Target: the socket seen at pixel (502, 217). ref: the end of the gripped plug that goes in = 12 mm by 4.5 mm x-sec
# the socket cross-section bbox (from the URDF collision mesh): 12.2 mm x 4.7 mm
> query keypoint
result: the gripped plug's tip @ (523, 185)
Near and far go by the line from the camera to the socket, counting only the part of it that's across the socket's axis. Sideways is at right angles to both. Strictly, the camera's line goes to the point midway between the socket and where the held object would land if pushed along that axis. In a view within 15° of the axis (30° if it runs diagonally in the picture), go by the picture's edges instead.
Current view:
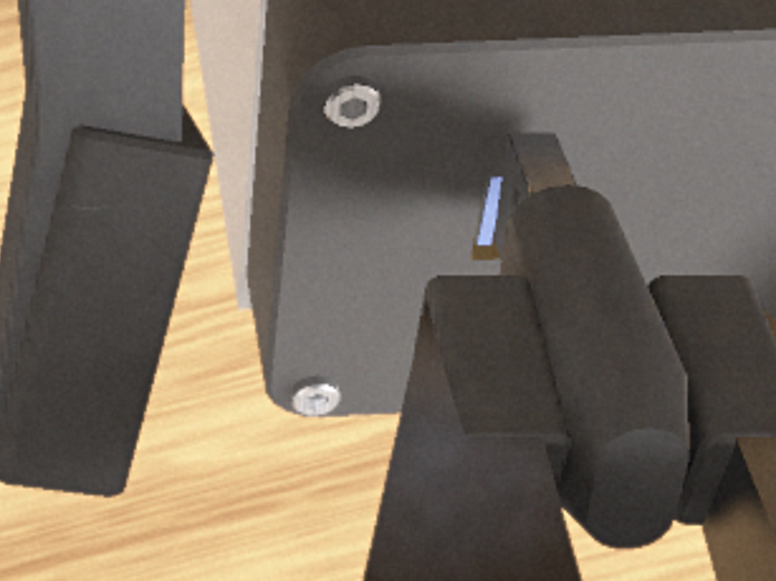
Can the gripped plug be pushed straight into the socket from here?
Not yet. Tilt the gripped plug's back end 11 deg farther from the camera, pivoting on its leading end. Move the gripped plug 0.0029 m left and 0.0075 m farther from the camera. Then guide it straight in.
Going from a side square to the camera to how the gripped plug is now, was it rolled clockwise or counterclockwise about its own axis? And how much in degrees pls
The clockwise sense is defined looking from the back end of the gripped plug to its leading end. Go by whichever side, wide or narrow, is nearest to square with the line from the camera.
clockwise, 23 deg
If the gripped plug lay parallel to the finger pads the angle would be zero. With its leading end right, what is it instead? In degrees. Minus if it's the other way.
0
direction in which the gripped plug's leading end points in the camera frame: [0.01, -0.50, 0.86]
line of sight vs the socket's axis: 49 deg
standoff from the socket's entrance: 0.0037 m
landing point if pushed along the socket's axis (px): (514, 158)
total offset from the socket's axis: 0.0081 m
